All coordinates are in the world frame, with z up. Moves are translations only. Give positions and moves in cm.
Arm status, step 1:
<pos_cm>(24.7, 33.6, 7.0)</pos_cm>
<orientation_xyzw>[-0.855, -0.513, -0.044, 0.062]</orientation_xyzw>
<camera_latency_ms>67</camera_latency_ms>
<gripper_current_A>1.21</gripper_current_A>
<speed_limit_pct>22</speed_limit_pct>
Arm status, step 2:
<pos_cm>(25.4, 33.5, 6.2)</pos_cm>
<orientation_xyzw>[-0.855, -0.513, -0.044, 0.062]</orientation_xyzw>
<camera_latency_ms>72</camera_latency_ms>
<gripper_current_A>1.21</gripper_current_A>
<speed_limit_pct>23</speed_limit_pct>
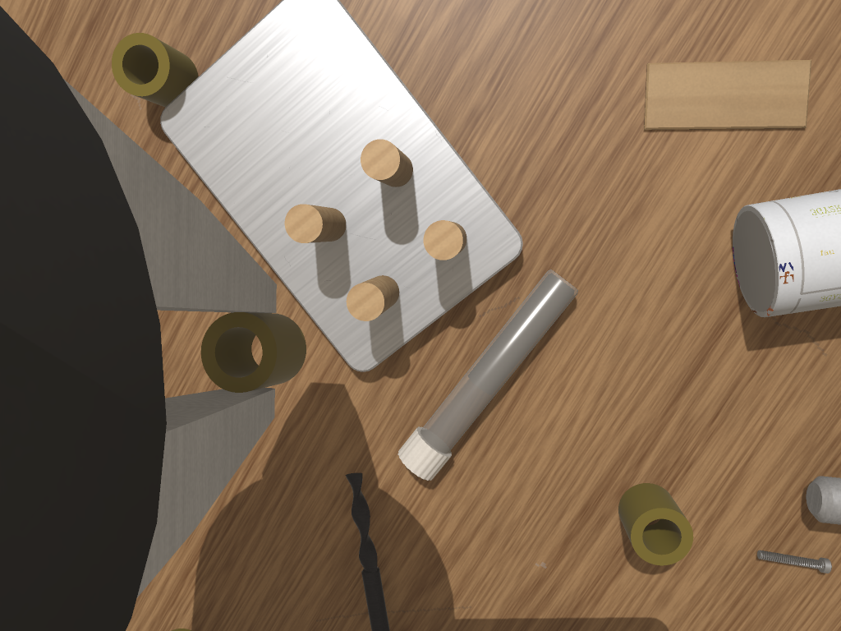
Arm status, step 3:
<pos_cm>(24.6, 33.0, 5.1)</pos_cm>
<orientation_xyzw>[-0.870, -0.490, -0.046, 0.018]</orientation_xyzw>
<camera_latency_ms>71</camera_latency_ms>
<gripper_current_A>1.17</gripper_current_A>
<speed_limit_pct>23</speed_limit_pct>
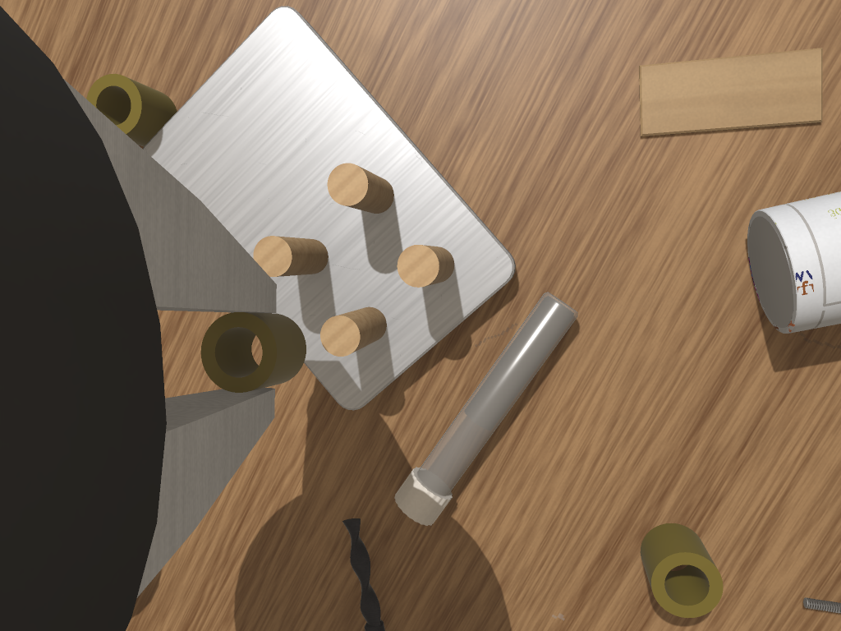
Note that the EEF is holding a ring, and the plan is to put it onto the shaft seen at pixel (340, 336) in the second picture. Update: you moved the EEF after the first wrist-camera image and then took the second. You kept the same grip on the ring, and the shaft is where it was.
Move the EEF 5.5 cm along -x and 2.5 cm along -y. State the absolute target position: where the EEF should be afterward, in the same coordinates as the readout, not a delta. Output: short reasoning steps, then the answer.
Now at (24.6, 33.0, 5.1)
Move by (-5.5, -2.5, 0.0)
x: 24.6 - 5.5 = 19.1
y: 33.0 - 2.5 = 30.5
z: 5.1 + 0.0 = 5.1
So: (19.1, 30.5, 5.1)
